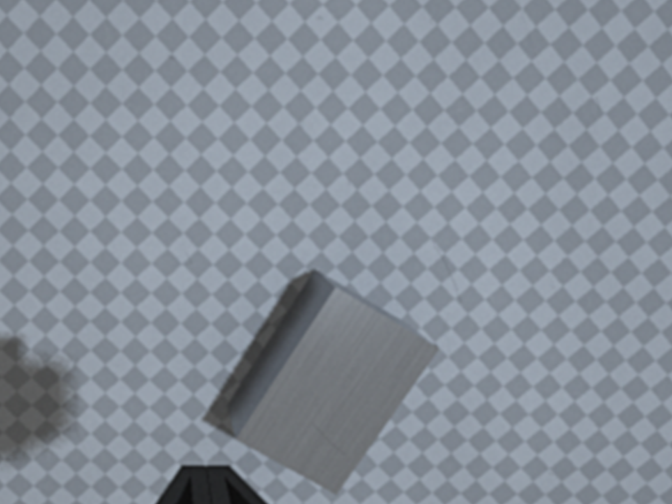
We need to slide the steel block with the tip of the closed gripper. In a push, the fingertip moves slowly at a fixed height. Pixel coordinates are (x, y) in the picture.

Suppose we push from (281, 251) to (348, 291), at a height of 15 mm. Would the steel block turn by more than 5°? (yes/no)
yes
